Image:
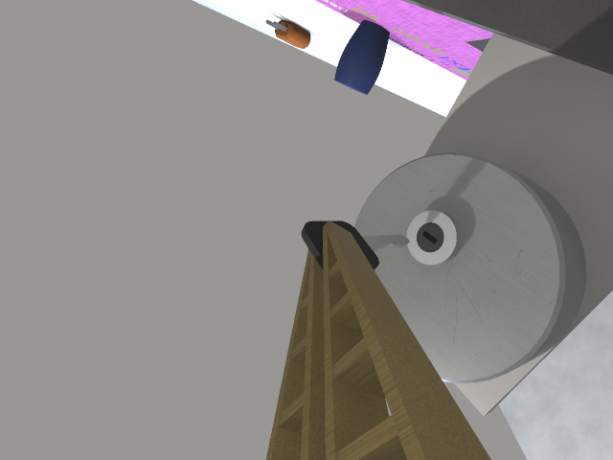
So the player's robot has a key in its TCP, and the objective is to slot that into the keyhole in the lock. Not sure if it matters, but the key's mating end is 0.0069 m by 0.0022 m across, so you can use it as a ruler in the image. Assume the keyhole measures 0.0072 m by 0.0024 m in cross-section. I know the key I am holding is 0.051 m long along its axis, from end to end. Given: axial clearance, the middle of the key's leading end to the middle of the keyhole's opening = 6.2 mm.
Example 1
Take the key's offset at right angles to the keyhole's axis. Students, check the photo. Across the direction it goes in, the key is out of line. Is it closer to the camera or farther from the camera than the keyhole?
Farther

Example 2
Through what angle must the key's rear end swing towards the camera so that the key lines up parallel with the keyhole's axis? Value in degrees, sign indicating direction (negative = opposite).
1

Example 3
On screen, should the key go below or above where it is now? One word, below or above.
above

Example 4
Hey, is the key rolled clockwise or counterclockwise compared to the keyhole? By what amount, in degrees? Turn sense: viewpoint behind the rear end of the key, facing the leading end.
10 degrees clockwise

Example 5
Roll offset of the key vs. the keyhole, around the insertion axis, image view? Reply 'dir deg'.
cw 10

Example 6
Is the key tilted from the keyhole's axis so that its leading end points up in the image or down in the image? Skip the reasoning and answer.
Up

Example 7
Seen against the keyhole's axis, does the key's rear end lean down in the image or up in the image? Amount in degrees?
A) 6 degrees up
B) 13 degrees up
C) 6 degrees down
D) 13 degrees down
C
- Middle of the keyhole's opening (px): (429, 237)
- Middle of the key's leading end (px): (407, 241)
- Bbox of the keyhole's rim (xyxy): [422, 230, 437, 244]
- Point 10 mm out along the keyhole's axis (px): (416, 236)
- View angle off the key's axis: 37 degrees
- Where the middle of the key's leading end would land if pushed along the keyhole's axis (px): (415, 241)
